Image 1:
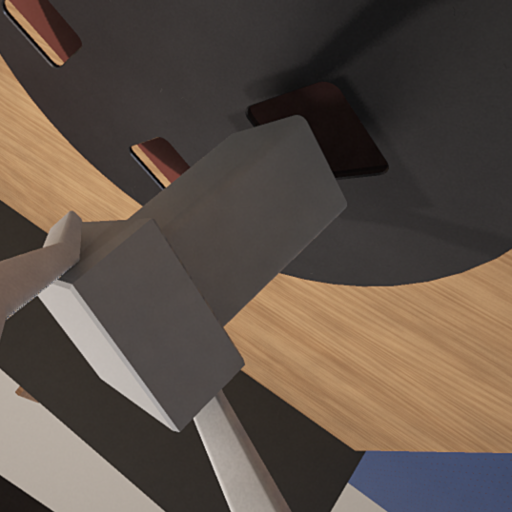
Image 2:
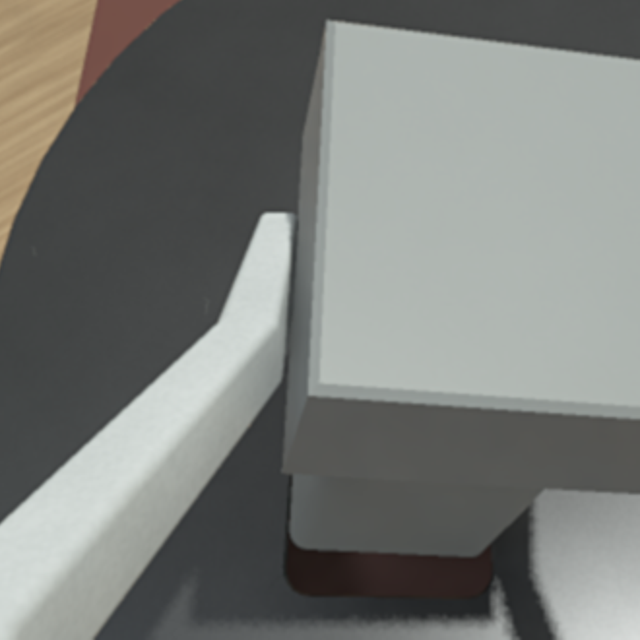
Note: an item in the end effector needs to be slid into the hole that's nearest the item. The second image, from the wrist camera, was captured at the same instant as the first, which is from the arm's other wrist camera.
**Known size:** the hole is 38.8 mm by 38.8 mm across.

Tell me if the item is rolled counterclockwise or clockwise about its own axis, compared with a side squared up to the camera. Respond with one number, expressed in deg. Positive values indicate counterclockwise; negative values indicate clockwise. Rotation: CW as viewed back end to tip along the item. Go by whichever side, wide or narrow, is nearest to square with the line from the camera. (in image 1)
-24
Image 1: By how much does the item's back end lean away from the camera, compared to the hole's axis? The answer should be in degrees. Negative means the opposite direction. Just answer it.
-6
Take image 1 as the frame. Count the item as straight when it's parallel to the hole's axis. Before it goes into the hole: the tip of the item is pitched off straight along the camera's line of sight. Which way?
Away from the lens
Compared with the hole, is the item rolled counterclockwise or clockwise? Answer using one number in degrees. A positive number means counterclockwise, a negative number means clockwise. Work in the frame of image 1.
1
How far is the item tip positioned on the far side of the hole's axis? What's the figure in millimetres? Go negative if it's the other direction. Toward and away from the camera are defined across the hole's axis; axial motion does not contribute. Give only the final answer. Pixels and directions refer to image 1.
2
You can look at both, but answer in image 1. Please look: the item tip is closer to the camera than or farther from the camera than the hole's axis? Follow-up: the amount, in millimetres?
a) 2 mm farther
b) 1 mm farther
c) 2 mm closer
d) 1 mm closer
a
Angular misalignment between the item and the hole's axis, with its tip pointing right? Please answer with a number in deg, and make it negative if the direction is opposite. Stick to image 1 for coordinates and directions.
10
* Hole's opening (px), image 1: [311, 138]
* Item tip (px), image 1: [284, 169]
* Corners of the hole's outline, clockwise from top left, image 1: [241, 109], [331, 79], [392, 172], [297, 183]
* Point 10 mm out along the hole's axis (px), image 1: [296, 159]
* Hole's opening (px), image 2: [390, 490]
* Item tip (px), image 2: [390, 454]
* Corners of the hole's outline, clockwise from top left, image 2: [297, 393], [487, 396], [493, 596], [283, 593]
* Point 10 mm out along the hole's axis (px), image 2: [390, 474]
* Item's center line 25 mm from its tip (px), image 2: [417, 406]
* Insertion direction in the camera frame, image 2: [0.00, 0.53, 0.85]
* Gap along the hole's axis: 15 mm
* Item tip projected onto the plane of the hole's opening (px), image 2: [391, 478]
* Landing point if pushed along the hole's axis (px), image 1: [306, 140]
